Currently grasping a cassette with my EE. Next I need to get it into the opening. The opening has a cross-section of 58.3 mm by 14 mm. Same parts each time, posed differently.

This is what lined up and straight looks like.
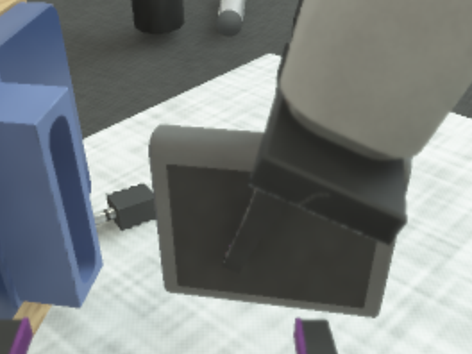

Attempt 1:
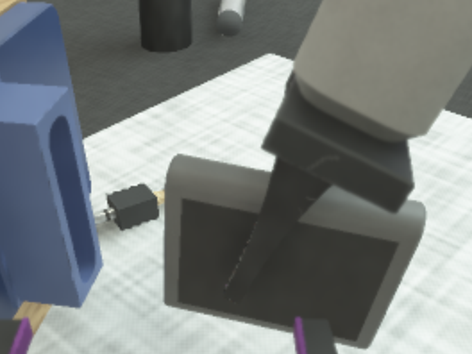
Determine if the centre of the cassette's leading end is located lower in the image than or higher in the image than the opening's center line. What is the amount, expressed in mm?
Lower, 6 mm
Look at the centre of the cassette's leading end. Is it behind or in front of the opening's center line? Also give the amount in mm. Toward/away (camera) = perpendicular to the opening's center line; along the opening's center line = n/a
0 mm
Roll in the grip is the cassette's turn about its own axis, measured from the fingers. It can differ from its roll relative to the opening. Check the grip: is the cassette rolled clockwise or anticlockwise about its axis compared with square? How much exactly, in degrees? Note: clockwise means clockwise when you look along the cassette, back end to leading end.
Anticlockwise, 15°
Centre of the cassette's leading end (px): (168, 236)
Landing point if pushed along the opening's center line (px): (73, 225)

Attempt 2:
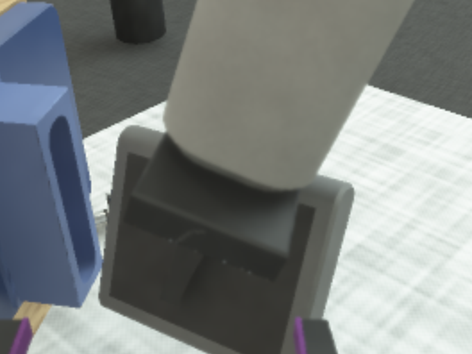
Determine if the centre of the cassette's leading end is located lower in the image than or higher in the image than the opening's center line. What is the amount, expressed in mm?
Lower, 3 mm
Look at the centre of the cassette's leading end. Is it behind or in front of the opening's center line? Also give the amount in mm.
Behind, 1 mm
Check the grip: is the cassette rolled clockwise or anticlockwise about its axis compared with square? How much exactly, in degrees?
Clockwise, 25°
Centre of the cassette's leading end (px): (119, 219)
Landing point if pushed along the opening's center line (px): (75, 214)

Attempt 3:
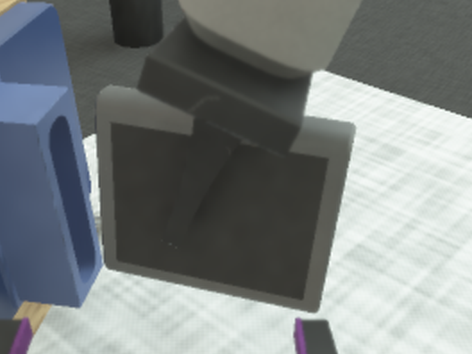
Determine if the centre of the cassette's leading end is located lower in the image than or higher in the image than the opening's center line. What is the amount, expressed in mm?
Higher, 8 mm
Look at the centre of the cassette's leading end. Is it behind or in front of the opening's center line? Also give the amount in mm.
In front, 5 mm
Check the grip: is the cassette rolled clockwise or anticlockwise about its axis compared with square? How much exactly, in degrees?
Clockwise, 3°
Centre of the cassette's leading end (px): (107, 183)
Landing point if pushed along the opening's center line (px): (69, 180)

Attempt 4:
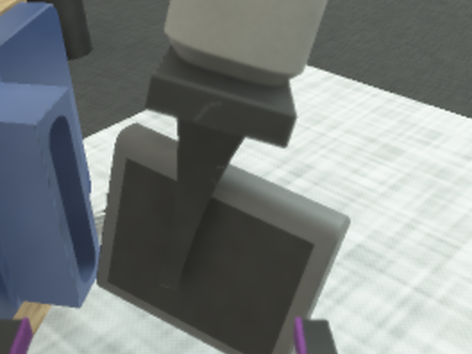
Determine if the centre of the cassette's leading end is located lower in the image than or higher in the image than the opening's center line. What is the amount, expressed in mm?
0 mm
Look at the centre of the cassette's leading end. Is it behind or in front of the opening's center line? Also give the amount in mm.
Behind, 3 mm
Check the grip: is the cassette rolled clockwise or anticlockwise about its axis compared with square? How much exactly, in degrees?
Anticlockwise, 4°
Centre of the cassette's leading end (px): (115, 209)
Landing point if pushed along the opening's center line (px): (79, 205)

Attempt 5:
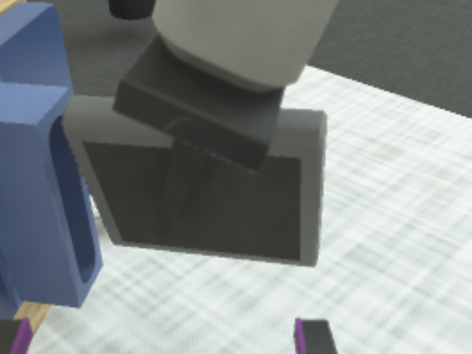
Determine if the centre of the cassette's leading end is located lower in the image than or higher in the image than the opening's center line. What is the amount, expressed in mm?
Higher, 9 mm
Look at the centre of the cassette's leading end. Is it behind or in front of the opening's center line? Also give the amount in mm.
In front, 2 mm
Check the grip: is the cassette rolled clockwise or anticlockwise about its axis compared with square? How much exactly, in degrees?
Anticlockwise, 15°
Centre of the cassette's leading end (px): (95, 178)
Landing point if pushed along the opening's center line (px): (74, 176)
